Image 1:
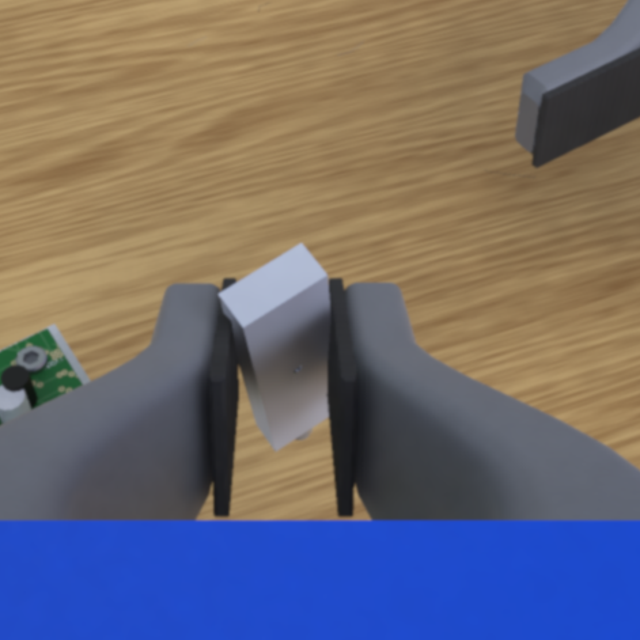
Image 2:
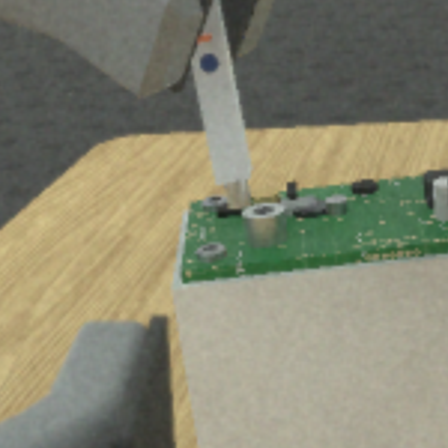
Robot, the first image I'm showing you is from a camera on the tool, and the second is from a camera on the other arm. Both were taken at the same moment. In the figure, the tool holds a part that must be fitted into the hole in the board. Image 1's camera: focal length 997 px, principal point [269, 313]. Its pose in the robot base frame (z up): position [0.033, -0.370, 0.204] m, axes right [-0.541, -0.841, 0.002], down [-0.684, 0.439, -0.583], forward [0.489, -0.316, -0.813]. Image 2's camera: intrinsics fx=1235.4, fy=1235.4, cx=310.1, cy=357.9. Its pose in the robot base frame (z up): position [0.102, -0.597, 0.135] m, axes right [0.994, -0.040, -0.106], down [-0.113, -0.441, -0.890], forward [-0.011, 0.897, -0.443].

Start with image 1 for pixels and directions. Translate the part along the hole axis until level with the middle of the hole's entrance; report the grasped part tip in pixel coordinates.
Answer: [297, 466]
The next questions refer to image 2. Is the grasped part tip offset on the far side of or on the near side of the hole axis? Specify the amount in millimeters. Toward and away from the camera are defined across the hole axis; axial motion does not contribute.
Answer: Near side, 31.8 mm
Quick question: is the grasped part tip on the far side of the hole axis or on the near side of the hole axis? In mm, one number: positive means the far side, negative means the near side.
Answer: -31.8
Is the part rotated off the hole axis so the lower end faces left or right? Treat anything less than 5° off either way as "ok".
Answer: ok
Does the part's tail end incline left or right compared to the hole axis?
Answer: Left
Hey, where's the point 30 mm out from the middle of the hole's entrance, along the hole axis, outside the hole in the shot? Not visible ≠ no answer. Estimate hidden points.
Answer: [241, 46]
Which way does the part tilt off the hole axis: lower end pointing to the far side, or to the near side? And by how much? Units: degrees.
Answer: Near side, 9°
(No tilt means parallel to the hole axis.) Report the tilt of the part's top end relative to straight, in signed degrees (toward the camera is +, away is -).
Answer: -9°
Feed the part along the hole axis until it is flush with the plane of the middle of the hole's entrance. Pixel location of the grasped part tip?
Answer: [250, 278]
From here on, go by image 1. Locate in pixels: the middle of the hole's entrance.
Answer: [113, 558]
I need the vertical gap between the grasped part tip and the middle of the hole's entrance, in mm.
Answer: 12.3 mm
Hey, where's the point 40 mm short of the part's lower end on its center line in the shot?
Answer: [276, 304]
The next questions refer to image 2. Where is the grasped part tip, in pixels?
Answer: [240, 206]
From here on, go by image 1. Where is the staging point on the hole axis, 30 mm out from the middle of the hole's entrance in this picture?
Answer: [83, 467]
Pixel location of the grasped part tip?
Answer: [299, 428]
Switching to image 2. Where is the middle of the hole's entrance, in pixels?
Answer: [263, 210]
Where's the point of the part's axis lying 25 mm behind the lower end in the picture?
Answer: [208, 43]
